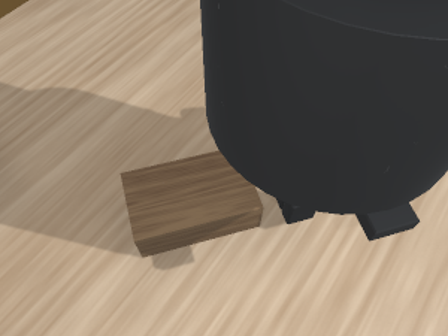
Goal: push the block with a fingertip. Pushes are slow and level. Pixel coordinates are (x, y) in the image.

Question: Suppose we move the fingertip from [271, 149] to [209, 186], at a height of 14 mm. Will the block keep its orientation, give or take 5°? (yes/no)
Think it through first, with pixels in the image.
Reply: In the image, it goes mostly left.
The center of mass is at [191, 200].
The push's line passes through the center of mass.
Pushing left, through the center of mass, slides it with almost no turn.
Answer: yes
